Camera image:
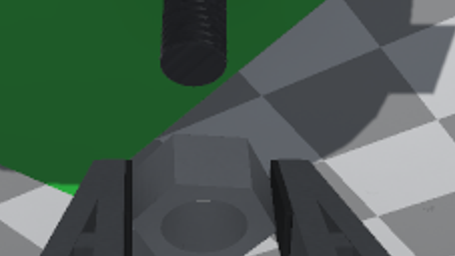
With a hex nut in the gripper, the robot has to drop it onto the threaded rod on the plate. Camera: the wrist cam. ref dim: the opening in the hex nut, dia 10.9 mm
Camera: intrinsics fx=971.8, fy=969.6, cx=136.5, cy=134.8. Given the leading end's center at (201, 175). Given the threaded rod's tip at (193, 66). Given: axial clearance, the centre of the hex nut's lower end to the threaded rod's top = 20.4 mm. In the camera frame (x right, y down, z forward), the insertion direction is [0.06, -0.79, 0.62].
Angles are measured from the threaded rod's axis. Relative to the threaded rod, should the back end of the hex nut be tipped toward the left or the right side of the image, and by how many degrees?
Toward the left side, 3 degrees

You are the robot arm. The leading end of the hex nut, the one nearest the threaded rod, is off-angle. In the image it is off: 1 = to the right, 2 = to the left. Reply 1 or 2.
2

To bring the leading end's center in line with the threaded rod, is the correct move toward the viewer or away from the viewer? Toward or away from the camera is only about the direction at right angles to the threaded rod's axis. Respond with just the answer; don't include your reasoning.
away

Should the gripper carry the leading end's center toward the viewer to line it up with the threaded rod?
no

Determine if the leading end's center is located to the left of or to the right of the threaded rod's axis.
right

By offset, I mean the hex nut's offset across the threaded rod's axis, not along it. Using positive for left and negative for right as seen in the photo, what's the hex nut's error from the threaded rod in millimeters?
-1.5 mm

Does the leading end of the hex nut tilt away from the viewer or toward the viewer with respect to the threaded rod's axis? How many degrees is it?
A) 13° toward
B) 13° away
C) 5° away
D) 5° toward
C

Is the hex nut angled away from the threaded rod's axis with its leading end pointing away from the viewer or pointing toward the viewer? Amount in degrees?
away, 5°
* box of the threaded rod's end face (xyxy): [160, 43, 226, 87]
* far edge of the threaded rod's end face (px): (192, 87)
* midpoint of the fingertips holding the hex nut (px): (200, 183)
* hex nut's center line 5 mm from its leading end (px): (202, 205)
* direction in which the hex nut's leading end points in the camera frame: [0.00, -0.73, 0.68]
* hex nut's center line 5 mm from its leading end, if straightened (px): (200, 207)
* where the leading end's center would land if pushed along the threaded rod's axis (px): (203, 60)
